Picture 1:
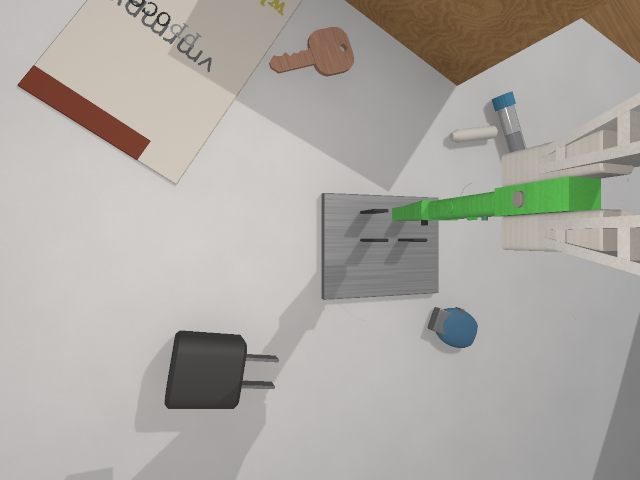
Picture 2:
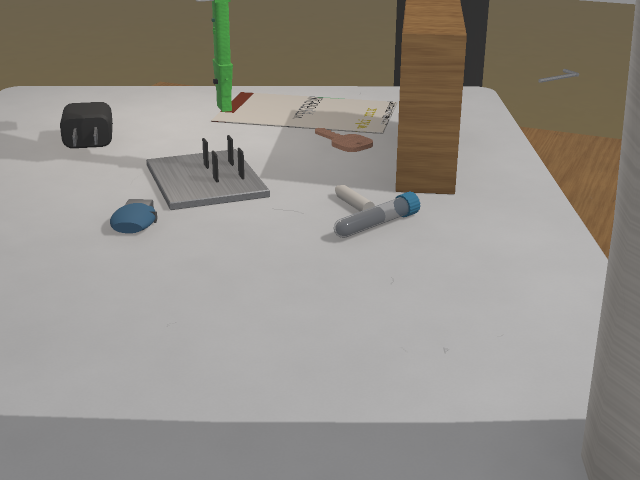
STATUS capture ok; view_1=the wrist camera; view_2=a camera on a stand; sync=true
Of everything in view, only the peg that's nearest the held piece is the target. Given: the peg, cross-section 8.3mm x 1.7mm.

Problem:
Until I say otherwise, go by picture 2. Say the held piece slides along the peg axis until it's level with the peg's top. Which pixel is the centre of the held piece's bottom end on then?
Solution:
[225, 138]
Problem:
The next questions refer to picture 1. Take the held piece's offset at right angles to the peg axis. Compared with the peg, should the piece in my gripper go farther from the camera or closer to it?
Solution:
It should go closer to the camera.
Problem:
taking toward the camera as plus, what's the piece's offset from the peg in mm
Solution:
-1.2 mm
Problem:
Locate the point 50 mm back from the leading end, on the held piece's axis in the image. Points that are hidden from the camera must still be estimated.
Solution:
[482, 205]
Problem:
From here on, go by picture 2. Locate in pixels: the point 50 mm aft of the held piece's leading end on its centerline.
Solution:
[220, 21]
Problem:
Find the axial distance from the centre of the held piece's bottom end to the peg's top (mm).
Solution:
18.1 mm
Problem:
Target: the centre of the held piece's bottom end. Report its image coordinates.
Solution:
[224, 108]
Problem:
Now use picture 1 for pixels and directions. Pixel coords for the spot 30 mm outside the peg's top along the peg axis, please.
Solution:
[415, 205]
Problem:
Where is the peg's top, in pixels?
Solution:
[381, 210]
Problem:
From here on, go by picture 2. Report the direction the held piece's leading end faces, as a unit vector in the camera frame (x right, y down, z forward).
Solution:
[-0.01, 0.90, 0.43]
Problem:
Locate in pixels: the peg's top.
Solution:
[229, 137]
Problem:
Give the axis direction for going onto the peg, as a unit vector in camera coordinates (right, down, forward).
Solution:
[0.00, 0.90, 0.43]
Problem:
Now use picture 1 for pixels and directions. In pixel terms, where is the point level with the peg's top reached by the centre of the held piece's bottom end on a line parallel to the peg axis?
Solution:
[384, 216]
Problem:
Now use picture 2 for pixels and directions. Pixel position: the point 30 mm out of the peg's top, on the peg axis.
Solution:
[227, 87]
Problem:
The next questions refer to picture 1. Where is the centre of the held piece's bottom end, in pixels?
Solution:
[403, 214]
